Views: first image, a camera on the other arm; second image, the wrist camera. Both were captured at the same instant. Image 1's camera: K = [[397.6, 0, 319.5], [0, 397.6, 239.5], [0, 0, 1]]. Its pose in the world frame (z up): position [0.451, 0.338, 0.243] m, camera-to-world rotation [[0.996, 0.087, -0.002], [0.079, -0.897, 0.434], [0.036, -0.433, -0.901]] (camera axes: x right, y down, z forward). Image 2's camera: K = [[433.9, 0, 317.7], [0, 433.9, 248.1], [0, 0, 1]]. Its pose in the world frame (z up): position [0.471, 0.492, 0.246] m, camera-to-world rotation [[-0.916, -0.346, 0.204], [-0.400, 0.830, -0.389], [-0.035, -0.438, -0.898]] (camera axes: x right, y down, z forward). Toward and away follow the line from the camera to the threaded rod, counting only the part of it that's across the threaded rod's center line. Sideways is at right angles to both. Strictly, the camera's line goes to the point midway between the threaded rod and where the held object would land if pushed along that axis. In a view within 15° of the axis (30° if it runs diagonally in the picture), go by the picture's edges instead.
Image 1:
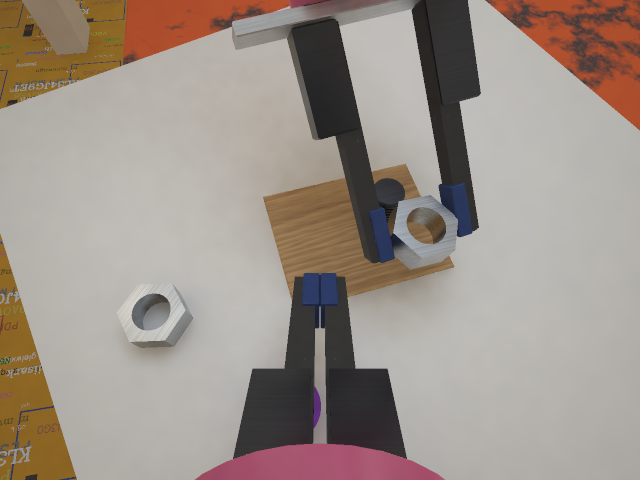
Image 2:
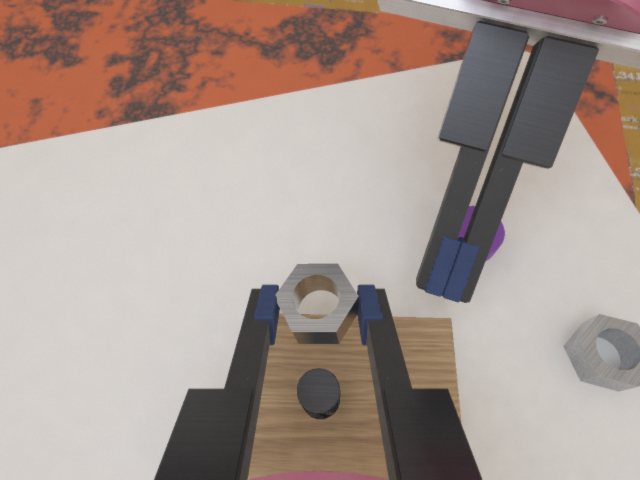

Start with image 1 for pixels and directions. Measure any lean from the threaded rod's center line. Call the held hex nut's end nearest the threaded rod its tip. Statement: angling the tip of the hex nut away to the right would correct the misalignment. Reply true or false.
true
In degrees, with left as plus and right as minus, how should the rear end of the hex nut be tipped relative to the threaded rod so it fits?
+6°
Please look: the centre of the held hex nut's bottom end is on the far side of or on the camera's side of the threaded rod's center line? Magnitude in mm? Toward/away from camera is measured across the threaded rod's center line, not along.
26 mm to the camera's side
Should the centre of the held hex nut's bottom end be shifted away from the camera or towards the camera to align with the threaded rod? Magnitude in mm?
26 mm away
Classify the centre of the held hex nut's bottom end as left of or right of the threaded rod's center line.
right
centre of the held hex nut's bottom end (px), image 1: (414, 238)
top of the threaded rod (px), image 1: (389, 191)
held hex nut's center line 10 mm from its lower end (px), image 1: (421, 231)
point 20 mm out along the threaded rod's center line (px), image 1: (396, 171)
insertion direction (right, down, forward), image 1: [-0.04, 0.43, 0.90]
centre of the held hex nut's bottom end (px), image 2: (320, 310)
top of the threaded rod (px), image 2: (318, 390)
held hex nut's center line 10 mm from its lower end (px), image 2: (317, 302)
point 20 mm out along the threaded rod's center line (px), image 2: (316, 382)
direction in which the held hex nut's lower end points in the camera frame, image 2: [0.12, 0.49, 0.86]
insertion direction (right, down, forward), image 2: [0.04, 0.44, 0.90]
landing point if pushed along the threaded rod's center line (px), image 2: (320, 313)
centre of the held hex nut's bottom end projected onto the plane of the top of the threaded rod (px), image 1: (412, 242)
